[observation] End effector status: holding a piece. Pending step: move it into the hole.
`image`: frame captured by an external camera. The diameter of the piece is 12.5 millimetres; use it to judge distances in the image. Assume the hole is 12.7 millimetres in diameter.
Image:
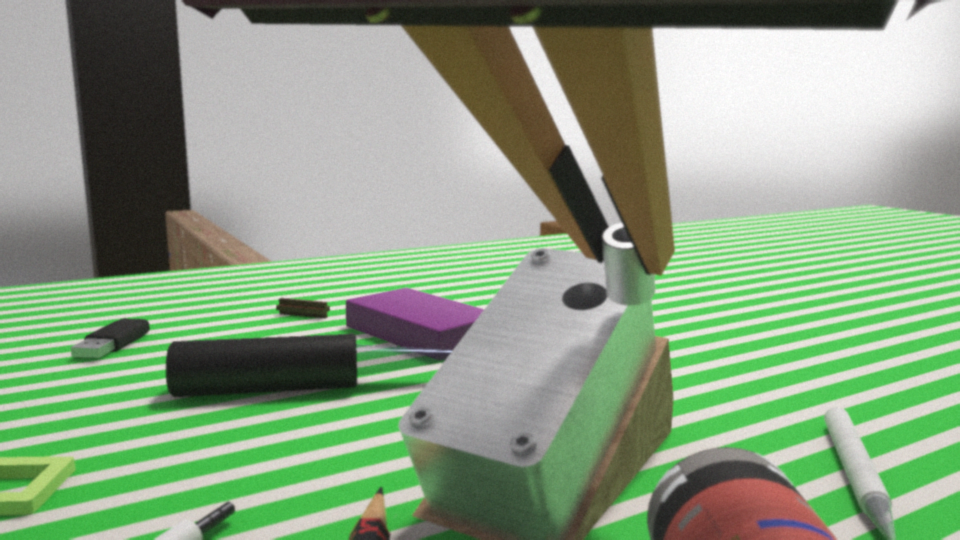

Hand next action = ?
Tilt the piece's tail end 3° to the left, pivoting on its leading end. Move the piece 12.2 mm to the left and 8.8 mm further from the camera. Then slide it straight in.
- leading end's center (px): [630, 291]
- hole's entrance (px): [584, 296]
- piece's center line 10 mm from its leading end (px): [628, 259]
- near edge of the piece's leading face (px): [633, 305]
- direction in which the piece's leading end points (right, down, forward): [0.16, 0.82, 0.54]
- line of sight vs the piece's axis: 54°
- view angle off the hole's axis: 53°
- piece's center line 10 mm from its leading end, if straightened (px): [627, 259]
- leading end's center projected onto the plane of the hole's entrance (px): [632, 310]
